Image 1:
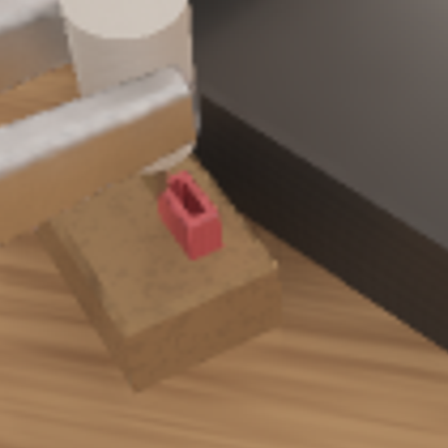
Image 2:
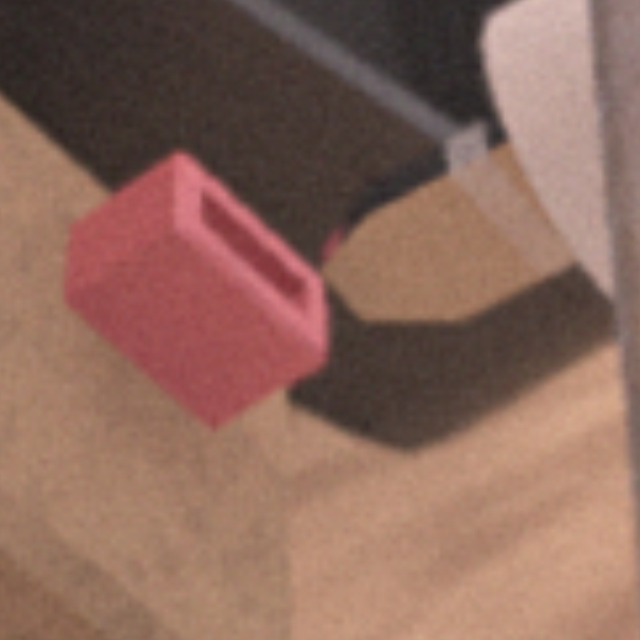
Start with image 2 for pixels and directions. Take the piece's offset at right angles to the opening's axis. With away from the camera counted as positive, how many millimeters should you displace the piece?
4.2 mm
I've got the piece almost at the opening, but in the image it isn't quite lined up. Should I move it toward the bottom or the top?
top
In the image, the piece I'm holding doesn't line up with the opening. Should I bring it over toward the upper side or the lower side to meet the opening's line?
upper
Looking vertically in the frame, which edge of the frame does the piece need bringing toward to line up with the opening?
The top edge
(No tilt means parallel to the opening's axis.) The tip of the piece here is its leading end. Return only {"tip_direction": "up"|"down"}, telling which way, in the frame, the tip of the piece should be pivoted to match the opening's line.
{"tip_direction": "down"}
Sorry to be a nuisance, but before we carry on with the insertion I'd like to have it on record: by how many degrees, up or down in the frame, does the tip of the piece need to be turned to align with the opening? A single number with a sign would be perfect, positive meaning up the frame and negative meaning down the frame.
-4°
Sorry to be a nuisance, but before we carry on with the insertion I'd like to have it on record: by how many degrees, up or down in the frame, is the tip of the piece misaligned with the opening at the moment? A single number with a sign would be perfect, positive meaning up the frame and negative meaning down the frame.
+4°
